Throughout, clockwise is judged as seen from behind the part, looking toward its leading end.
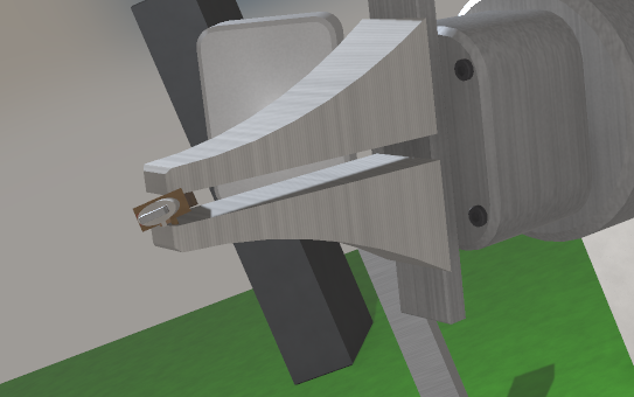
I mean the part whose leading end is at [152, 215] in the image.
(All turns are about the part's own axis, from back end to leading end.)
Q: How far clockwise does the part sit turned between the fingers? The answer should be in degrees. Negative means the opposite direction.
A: 16.3

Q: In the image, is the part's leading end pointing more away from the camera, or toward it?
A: toward
